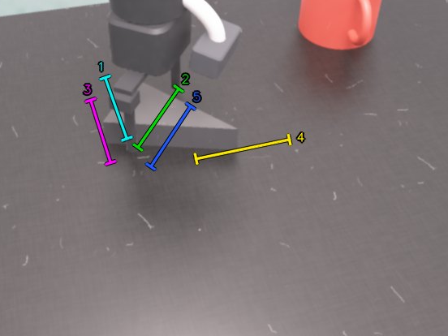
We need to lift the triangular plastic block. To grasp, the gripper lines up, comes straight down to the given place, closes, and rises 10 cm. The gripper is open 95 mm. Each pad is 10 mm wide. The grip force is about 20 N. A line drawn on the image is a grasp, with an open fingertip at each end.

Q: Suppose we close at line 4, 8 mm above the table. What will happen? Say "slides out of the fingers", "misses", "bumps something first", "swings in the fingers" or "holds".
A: misses
